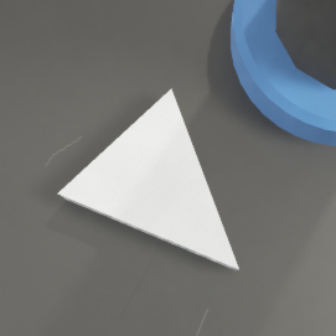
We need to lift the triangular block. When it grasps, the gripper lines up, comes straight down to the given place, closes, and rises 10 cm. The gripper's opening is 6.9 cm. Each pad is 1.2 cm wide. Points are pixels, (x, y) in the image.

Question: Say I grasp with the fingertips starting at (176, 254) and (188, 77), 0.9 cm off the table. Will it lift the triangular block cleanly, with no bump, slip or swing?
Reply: Yes
